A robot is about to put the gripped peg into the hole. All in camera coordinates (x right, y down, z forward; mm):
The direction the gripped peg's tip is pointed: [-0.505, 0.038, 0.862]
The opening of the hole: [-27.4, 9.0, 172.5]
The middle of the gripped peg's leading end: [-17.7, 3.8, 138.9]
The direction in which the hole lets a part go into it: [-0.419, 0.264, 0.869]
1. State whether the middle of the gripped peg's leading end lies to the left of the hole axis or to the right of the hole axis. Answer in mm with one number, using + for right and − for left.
-5
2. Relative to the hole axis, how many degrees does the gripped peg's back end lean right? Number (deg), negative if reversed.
6
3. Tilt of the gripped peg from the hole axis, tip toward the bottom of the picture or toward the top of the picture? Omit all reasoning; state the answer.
Up
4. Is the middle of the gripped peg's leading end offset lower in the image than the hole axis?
Yes
